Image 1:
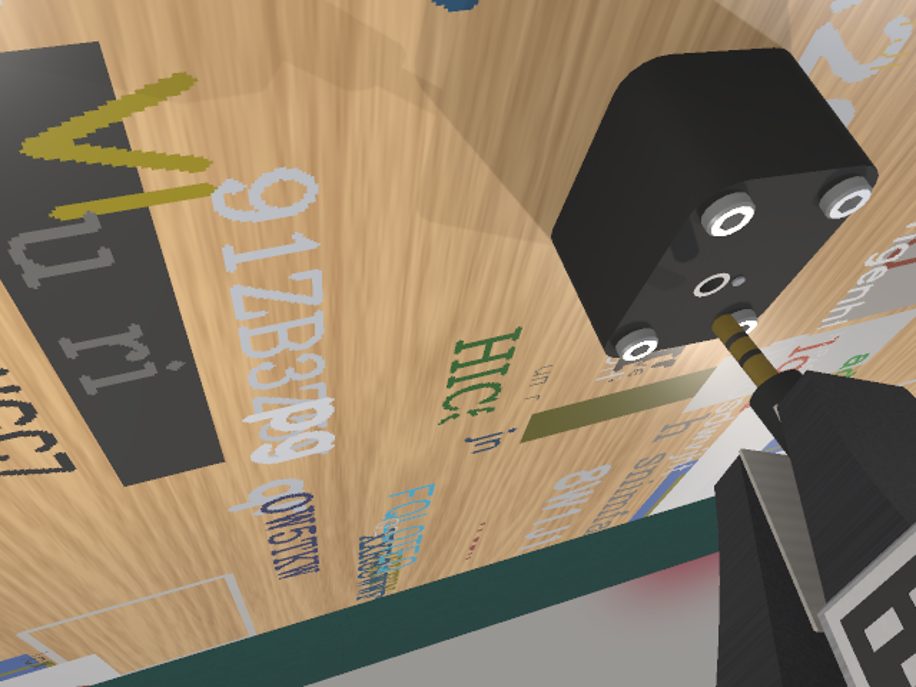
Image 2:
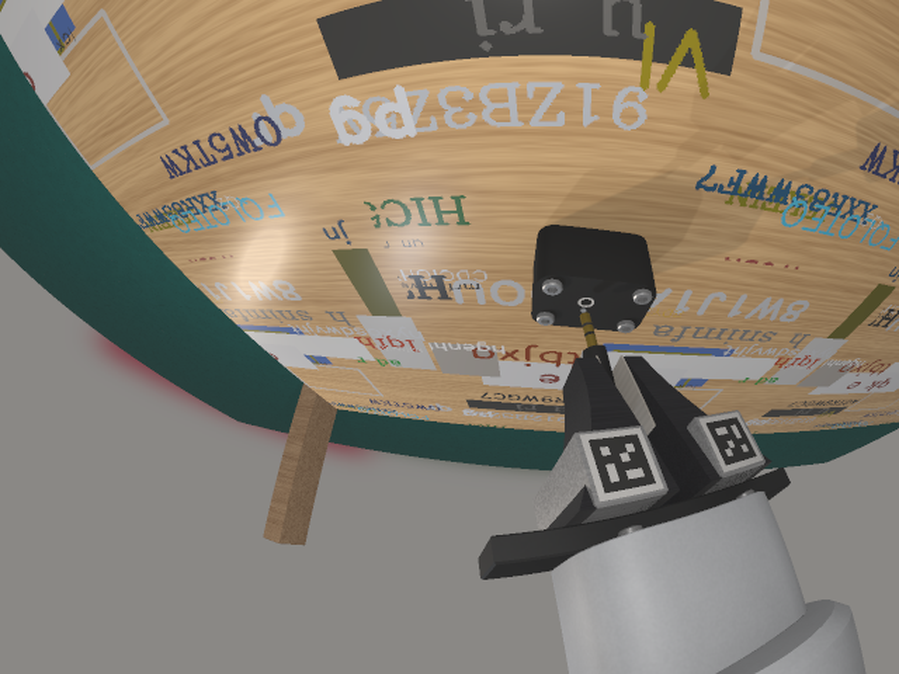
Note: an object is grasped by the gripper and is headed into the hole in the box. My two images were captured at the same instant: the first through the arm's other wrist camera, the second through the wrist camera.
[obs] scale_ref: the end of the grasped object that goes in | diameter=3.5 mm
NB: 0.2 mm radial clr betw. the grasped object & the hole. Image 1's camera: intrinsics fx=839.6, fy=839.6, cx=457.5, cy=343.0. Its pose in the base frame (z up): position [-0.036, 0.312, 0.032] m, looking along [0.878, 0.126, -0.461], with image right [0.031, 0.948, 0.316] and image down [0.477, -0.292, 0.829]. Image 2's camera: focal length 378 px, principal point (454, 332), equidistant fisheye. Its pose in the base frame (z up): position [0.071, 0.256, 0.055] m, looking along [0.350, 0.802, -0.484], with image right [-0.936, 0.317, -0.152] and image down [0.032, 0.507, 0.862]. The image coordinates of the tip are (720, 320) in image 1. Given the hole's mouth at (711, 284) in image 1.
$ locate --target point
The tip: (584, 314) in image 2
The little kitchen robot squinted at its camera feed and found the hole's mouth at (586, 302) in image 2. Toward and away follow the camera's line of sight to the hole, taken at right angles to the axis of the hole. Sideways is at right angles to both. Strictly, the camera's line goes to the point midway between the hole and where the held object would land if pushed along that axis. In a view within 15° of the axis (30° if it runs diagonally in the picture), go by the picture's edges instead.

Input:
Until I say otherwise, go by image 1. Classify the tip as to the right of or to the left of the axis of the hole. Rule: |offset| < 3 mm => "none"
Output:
none
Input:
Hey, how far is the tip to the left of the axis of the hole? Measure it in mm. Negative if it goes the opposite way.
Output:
1.5
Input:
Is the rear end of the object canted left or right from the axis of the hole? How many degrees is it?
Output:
8 deg right
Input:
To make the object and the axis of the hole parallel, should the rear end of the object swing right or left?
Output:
Left
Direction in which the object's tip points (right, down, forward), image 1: [-0.35, -0.70, 0.62]
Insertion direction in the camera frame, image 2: [0.15, -0.86, 0.48]
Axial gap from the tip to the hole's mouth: 5.6 mm
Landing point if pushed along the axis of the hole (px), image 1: (703, 290)
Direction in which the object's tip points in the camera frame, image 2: [-0.06, -0.86, 0.51]
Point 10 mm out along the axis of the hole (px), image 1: (743, 339)
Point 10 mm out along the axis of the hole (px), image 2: (587, 326)
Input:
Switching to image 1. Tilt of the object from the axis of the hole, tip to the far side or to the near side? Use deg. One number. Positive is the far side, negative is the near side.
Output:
9
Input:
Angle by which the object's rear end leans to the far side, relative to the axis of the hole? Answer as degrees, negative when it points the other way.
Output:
-9
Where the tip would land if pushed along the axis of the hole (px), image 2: (583, 300)
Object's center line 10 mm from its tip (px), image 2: (591, 339)
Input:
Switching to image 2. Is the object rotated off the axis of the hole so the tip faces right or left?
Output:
Left
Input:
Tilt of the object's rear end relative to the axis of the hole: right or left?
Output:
Right
